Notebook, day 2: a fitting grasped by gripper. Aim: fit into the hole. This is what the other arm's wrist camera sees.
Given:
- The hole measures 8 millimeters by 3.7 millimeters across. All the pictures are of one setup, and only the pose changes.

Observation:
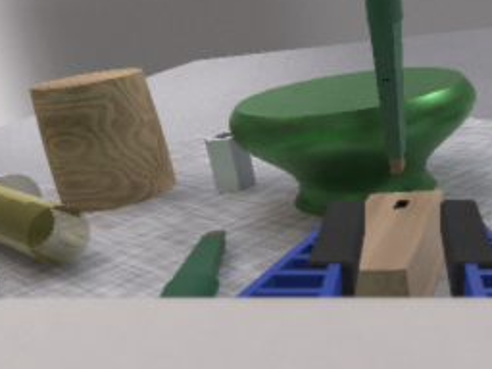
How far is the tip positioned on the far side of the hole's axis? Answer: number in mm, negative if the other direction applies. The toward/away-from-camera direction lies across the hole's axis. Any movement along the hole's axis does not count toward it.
+4.6
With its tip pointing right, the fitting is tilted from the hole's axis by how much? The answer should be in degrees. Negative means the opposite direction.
-3
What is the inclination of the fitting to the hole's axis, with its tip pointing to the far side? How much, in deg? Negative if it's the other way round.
+7
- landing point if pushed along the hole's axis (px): x=401, y=199

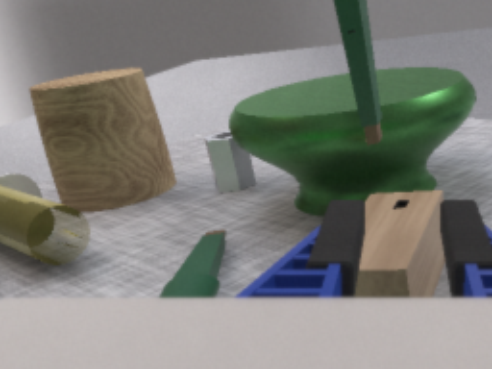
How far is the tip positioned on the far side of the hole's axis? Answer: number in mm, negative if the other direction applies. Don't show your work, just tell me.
-16.3
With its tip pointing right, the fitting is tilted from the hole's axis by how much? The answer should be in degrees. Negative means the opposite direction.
+2
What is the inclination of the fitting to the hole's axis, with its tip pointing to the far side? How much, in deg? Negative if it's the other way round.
+1
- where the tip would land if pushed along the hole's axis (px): x=387, y=224

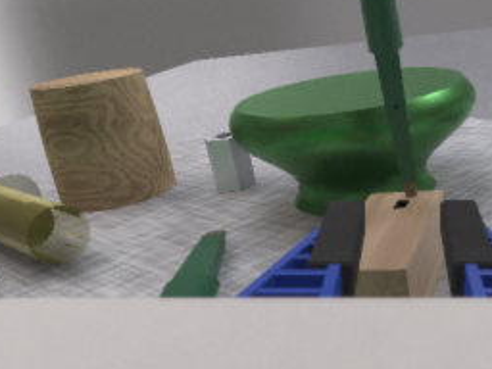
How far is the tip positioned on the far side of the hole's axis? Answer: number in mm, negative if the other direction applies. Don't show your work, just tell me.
-0.7
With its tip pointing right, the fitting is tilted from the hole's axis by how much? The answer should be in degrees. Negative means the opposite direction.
+2
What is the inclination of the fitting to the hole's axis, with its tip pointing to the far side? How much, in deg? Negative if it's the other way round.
+8
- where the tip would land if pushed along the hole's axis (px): x=412, y=203
